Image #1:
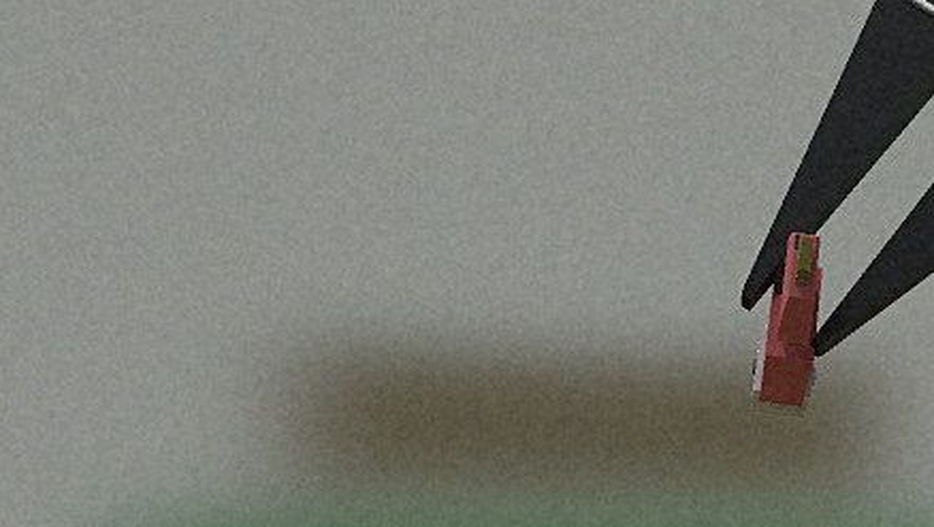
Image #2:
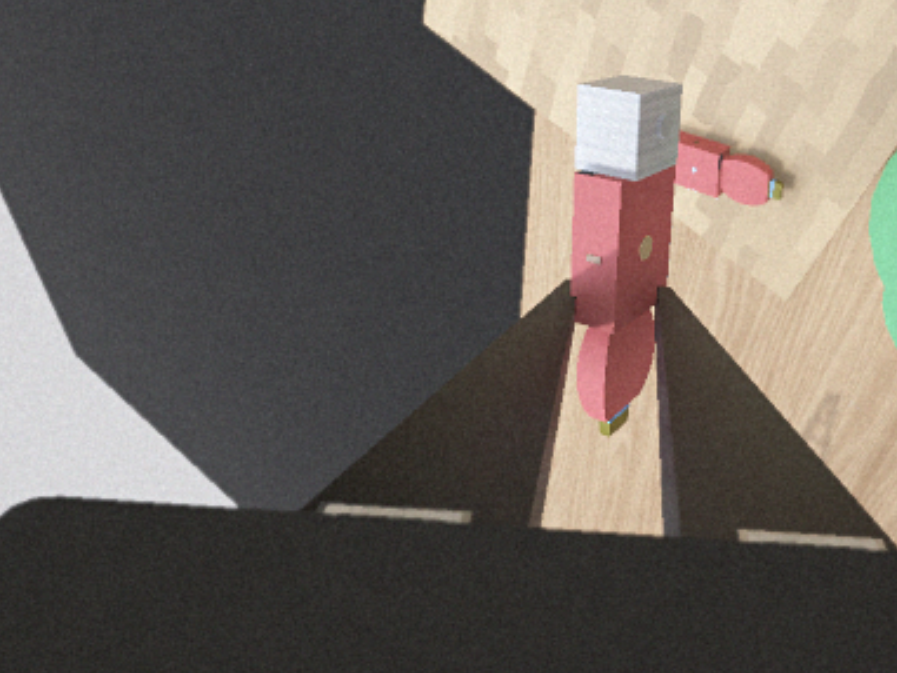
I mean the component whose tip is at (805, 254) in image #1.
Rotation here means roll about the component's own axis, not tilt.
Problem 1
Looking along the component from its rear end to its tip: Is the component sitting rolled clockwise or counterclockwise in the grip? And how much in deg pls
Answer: 30° clockwise

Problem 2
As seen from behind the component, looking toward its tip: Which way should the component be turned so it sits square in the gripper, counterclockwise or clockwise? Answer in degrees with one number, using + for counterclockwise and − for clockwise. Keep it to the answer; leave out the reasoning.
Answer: 30
